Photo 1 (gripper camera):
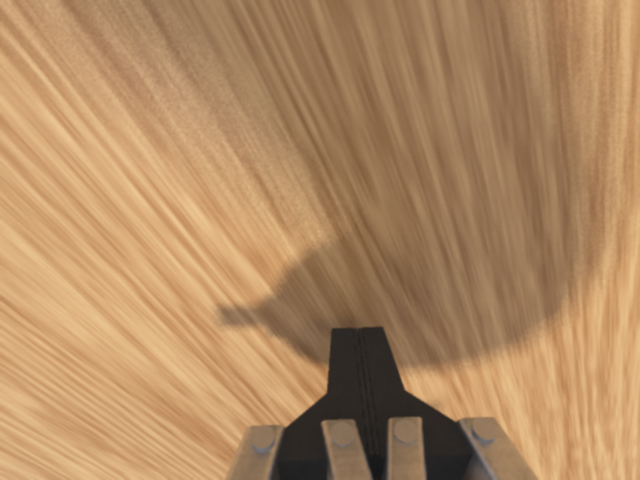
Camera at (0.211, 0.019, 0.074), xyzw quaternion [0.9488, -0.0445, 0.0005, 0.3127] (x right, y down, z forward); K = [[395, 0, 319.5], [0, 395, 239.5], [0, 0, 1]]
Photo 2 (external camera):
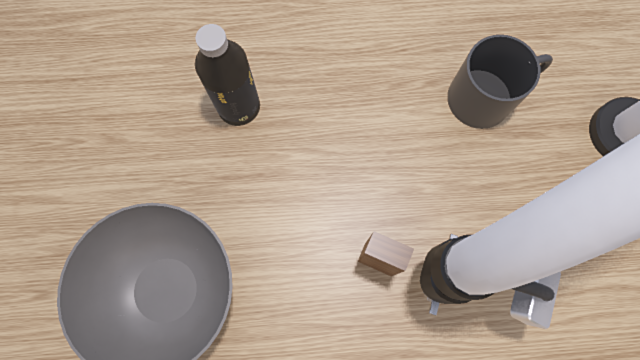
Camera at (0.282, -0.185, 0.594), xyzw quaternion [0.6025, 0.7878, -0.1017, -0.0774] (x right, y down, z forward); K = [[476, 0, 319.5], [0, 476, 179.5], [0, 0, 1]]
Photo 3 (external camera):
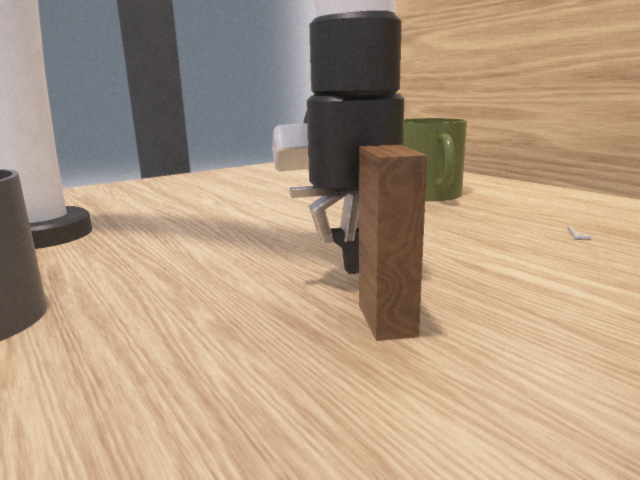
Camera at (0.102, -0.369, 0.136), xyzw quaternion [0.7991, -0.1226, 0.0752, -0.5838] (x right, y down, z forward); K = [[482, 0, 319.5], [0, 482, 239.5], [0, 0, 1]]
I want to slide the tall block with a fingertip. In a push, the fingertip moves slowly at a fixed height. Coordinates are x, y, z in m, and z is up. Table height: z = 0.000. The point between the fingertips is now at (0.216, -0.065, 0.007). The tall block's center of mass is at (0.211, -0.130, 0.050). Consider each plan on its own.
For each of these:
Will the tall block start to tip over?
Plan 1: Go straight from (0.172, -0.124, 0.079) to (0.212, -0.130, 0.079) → Yes
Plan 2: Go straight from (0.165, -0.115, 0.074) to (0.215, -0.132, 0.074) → Yes
